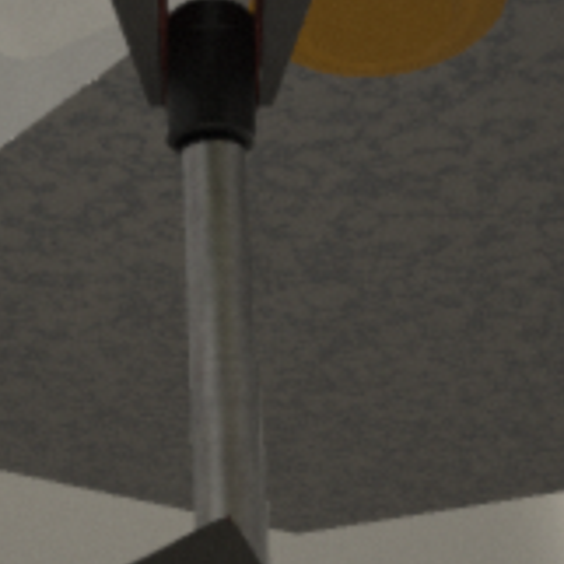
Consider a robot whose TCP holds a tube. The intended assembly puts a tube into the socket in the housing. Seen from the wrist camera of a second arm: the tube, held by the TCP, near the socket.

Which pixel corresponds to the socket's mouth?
[210, 143]

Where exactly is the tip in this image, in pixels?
[213, 153]

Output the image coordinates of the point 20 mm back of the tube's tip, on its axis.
[219, 278]

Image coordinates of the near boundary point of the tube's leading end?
[213, 140]

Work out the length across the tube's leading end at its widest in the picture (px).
62

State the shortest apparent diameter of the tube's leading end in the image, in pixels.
24

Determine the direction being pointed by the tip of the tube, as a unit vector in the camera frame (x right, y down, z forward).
[-0.03, -0.90, 0.44]

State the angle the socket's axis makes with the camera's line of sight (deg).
66

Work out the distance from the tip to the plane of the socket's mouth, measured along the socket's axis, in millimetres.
3

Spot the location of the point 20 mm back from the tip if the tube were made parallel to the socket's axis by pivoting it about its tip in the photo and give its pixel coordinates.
[213, 277]

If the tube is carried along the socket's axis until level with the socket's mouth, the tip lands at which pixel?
[213, 137]

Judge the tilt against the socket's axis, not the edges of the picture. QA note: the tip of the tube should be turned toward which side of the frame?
Right

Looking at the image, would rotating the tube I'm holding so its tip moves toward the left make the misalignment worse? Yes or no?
Yes

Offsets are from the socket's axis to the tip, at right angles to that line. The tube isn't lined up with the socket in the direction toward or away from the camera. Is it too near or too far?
Too near

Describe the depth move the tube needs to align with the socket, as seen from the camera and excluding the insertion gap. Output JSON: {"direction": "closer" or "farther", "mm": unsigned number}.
{"direction": "farther", "mm": 2}

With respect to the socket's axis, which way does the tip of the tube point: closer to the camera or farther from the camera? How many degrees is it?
1° closer

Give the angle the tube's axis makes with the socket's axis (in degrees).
3
